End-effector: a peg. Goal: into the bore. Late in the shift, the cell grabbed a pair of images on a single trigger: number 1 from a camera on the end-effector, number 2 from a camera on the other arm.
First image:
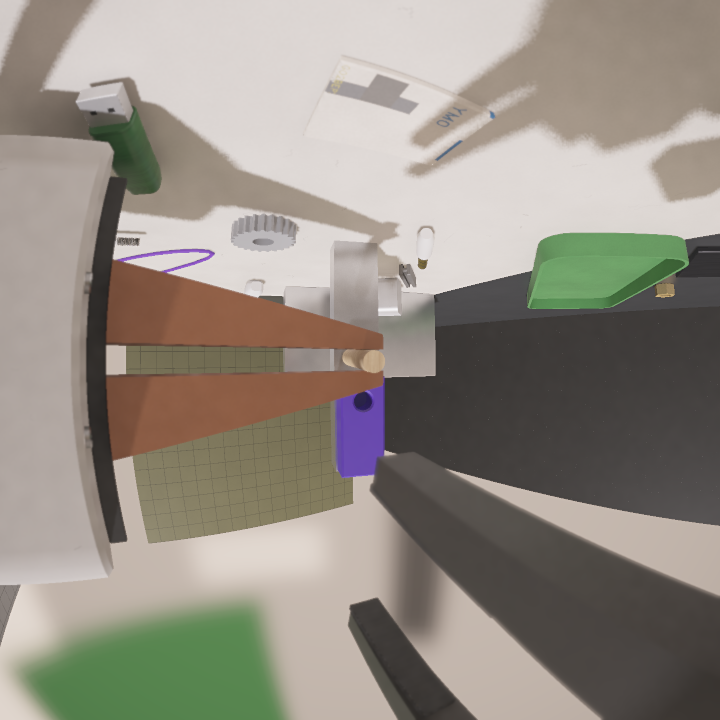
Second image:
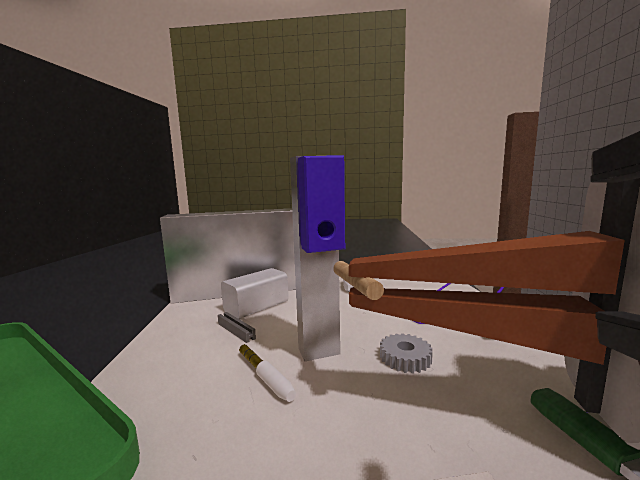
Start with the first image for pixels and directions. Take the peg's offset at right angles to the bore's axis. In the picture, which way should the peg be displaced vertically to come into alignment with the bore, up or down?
Down
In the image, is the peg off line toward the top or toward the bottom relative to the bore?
Toward the top
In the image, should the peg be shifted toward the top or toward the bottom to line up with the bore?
Toward the bottom
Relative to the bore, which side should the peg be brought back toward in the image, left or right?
Right
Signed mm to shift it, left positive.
-7.3 mm
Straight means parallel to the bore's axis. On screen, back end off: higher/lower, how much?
Lower, 2°
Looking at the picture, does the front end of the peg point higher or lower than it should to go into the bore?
higher
